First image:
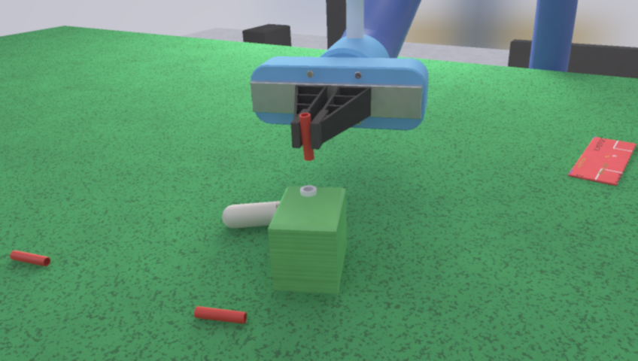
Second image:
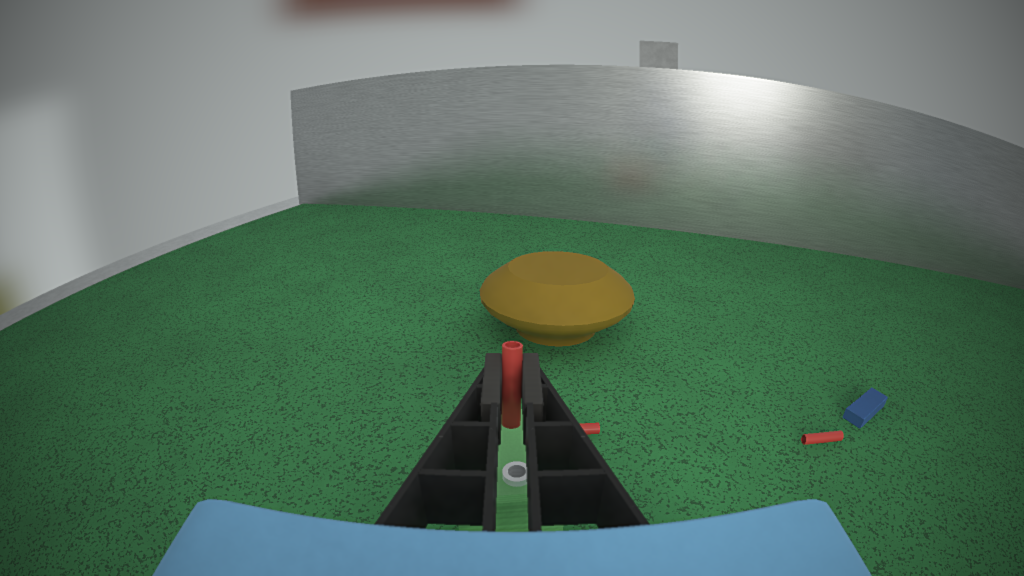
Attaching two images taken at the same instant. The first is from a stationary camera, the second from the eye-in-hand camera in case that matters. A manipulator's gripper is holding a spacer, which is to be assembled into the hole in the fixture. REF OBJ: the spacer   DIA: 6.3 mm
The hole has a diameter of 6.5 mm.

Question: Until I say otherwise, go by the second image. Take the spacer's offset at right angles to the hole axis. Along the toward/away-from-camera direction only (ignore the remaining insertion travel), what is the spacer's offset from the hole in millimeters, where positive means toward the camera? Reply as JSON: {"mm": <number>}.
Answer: {"mm": -1.3}

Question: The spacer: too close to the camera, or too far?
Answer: Too far

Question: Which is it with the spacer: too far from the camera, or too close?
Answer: Too far from the camera, 1.3 mm.

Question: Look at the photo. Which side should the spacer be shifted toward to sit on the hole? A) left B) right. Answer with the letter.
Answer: B

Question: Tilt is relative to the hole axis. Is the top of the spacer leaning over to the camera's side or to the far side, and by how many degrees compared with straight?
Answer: To the far side, 7 degrees.

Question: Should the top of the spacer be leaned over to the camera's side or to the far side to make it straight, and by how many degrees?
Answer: To the camera's side, 7 degrees.

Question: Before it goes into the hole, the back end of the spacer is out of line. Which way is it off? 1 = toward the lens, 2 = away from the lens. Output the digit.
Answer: 2
